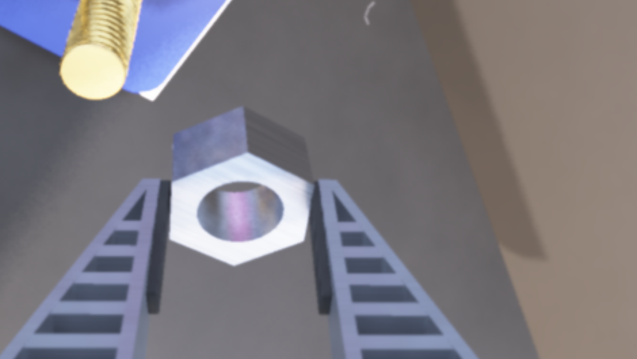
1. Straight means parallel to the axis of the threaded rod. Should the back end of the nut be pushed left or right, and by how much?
Left, 2.2°

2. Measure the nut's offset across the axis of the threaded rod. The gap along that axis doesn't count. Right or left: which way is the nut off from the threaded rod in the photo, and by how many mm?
Right, 41.0 mm

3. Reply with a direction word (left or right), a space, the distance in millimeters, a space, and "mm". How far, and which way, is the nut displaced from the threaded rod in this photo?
right 41.0 mm
